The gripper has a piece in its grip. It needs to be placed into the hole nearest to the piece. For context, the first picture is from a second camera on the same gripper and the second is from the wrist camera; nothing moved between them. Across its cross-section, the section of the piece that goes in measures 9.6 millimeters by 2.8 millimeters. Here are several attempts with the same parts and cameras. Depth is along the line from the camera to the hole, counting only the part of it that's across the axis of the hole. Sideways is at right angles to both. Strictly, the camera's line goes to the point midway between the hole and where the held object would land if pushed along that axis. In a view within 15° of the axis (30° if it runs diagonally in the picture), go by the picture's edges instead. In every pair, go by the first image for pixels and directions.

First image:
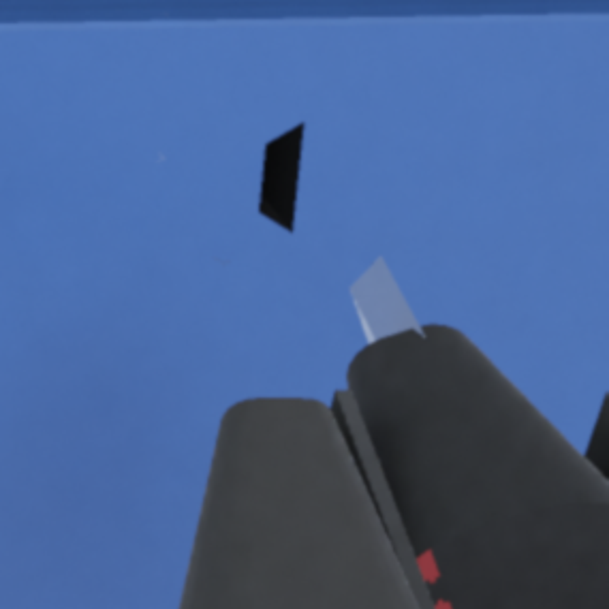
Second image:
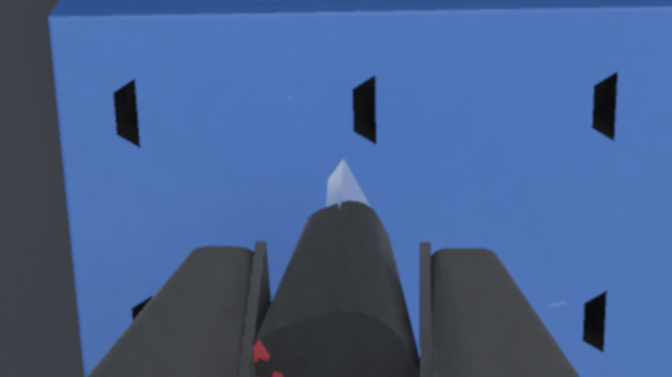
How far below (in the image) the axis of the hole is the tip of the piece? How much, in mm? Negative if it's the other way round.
-1
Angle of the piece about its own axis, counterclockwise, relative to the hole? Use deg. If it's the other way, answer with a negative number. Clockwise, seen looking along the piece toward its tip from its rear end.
24
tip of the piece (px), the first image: [378, 311]
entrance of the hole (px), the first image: [280, 178]

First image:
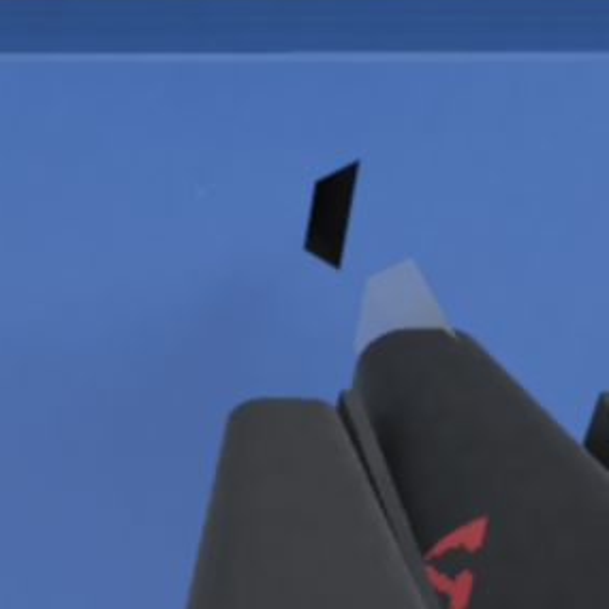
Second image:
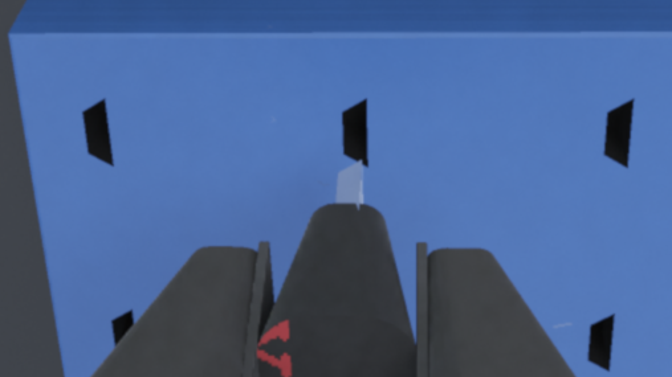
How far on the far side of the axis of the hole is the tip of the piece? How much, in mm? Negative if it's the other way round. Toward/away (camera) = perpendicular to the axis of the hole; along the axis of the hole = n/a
0
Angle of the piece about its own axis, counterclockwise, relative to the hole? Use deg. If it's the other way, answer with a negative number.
0
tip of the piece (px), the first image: [379, 311]
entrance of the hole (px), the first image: [329, 215]
